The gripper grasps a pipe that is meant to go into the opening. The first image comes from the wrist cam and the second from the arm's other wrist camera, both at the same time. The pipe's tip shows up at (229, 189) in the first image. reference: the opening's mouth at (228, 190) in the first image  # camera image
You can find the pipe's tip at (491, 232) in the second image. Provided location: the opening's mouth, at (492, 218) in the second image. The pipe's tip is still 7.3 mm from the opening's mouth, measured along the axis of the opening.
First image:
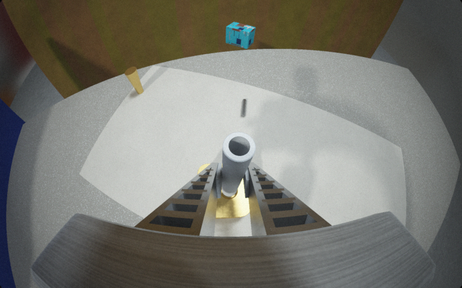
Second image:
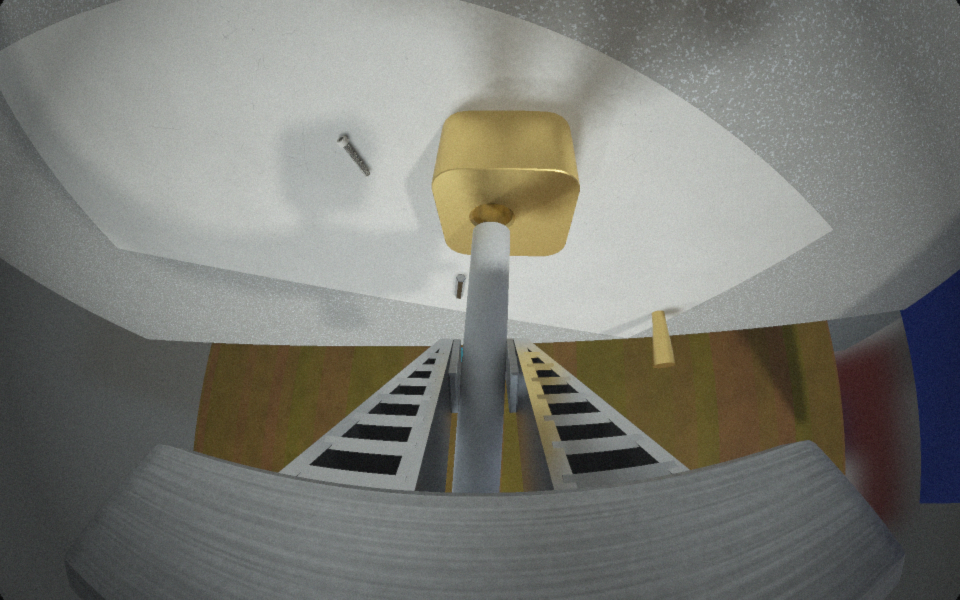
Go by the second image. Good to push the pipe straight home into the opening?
Yes. It's lined up and straight, so push it straight in.
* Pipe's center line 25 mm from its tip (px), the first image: (230, 183)
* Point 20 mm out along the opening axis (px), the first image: (229, 185)
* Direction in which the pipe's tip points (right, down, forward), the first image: [-0.05, 0.44, 0.89]
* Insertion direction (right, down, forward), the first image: [-0.04, 0.45, 0.89]
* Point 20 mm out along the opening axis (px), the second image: (490, 263)
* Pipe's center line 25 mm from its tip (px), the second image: (487, 294)
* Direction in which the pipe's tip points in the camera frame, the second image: [0.06, -0.91, 0.40]
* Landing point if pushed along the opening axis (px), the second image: (492, 217)
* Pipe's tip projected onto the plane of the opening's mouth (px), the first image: (228, 190)
